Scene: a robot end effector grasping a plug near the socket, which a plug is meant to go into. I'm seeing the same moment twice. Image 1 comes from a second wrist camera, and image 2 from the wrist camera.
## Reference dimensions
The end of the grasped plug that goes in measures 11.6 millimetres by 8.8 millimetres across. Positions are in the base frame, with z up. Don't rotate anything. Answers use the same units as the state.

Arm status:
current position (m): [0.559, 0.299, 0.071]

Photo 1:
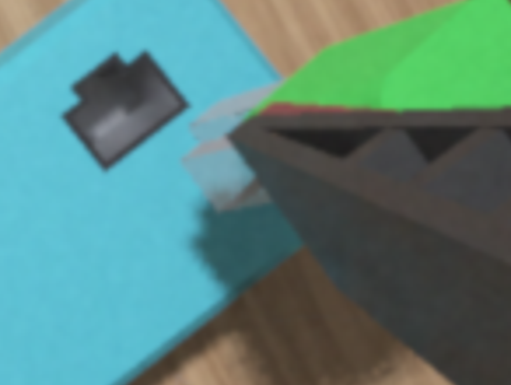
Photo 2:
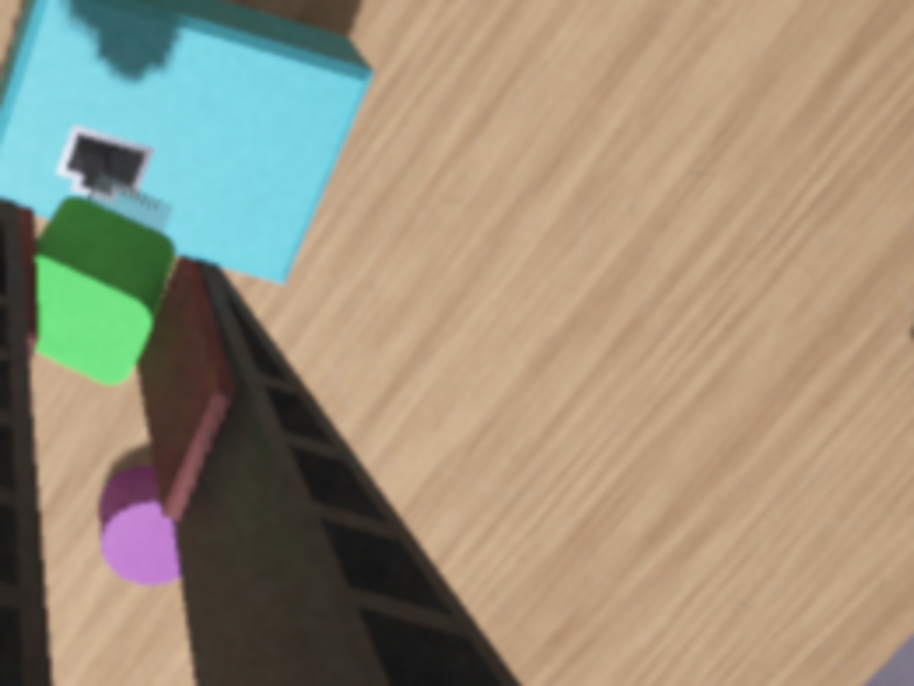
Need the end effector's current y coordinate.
0.299
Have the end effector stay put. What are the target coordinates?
[0.559, 0.299, 0.071]
